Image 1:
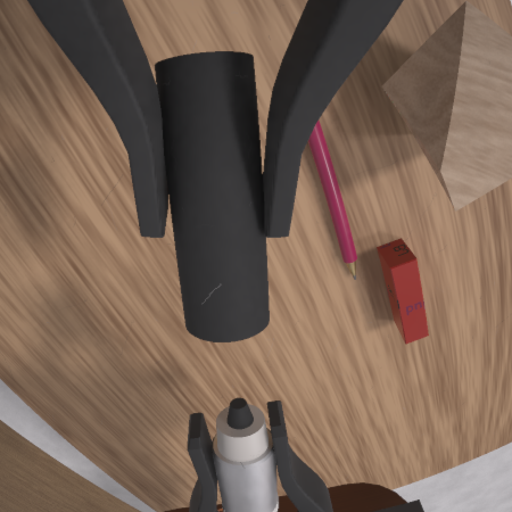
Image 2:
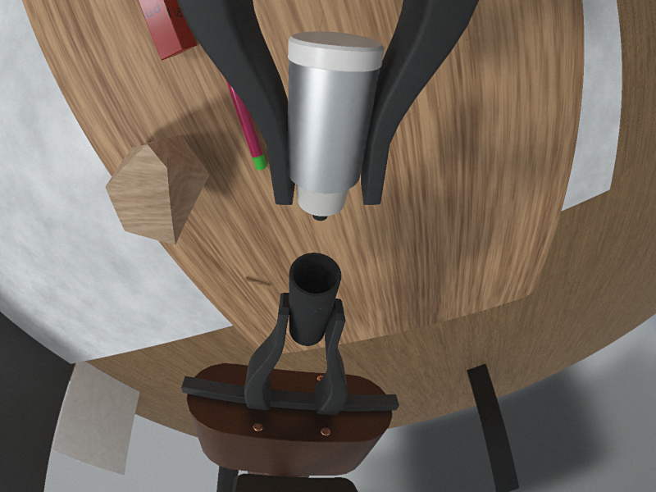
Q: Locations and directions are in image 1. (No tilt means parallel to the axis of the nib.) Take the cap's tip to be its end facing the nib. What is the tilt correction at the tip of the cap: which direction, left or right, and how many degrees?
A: Right, 2°
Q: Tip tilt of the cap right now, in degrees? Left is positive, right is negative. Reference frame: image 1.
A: +2°
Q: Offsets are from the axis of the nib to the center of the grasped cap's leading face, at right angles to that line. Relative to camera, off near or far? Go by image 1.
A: Near
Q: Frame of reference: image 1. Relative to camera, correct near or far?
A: Far
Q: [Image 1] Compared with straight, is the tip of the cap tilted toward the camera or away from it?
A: The tip is tilted 3° toward the camera.
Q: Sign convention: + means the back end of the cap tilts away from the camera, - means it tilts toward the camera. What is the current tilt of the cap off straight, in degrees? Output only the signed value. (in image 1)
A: +3
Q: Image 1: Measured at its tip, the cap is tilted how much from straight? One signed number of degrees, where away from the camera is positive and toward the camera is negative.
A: -3°
